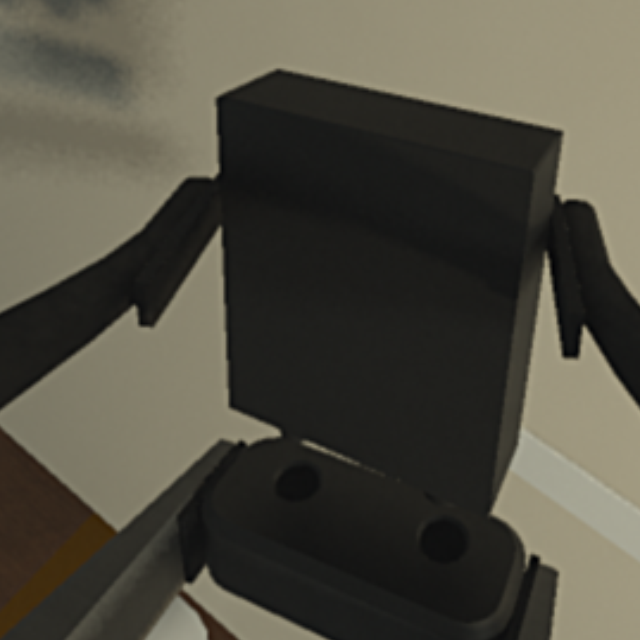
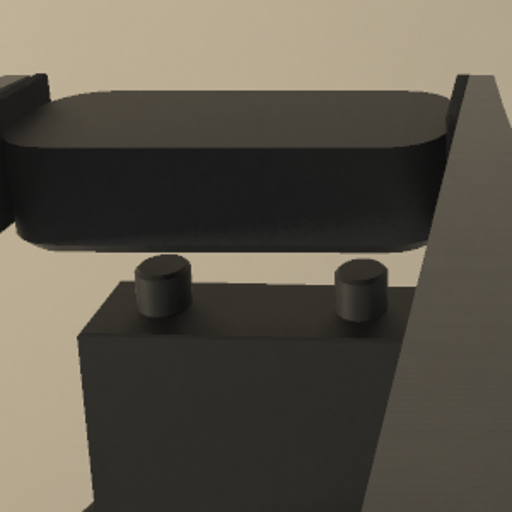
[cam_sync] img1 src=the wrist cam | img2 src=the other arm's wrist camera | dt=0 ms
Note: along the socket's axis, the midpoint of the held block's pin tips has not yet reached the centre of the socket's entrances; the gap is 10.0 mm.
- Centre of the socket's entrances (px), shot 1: (367, 508)
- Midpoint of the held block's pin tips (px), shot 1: (369, 457)
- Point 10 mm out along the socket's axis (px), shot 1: (367, 468)
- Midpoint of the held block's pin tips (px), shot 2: (262, 266)
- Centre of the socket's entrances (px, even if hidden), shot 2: (248, 213)
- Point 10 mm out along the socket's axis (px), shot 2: (253, 273)
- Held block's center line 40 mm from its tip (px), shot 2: (271, 486)
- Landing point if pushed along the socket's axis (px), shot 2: (257, 206)
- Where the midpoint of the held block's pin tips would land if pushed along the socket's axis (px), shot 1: (369, 497)
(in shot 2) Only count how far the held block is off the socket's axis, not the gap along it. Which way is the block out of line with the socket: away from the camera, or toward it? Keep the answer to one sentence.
It is out of line away from the camera.
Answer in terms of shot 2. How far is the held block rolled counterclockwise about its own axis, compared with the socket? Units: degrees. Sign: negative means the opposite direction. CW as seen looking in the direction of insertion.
-1
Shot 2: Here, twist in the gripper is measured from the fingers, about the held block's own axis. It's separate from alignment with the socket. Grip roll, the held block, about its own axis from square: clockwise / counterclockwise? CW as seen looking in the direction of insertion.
Clockwise
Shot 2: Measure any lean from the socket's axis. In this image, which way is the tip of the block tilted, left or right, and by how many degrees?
Right, 2 degrees
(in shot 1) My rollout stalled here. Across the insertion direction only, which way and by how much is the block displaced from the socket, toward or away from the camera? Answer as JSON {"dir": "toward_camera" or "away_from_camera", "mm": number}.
{"dir": "away_from_camera", "mm": 2}
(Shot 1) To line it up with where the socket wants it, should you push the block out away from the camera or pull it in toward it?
Pull in
